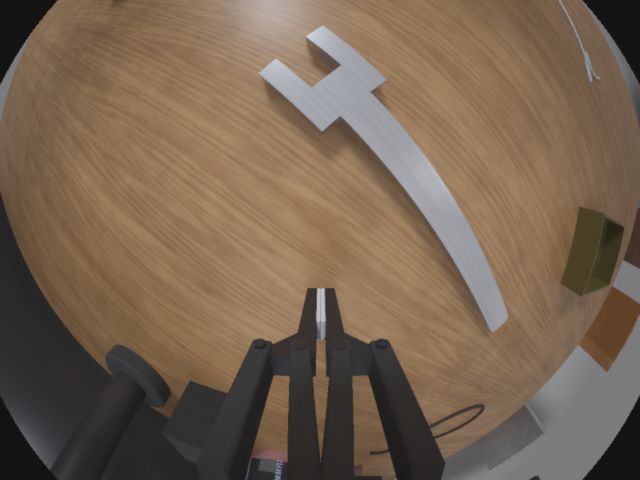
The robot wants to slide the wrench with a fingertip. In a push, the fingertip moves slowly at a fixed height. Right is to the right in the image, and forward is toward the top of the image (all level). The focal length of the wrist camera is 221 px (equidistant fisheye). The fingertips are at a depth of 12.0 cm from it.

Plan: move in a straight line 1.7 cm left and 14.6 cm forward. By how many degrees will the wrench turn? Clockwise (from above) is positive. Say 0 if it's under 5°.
11

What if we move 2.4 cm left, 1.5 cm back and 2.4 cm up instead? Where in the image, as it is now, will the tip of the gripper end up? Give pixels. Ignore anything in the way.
(273, 345)

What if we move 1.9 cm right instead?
(355, 296)
